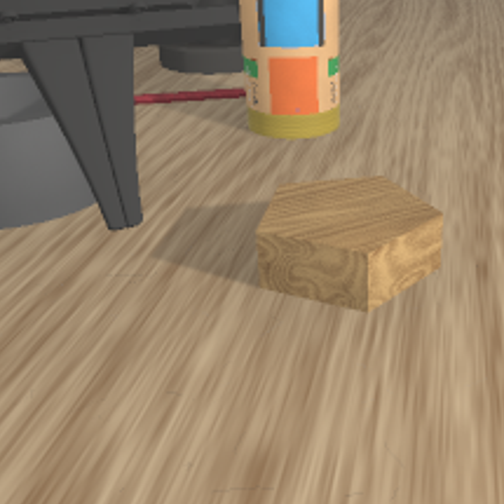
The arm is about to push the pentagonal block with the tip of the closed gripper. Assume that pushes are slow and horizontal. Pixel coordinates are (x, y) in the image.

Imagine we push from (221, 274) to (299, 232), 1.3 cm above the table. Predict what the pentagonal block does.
It slides, and turns clockwise by about 20° (seen from above).
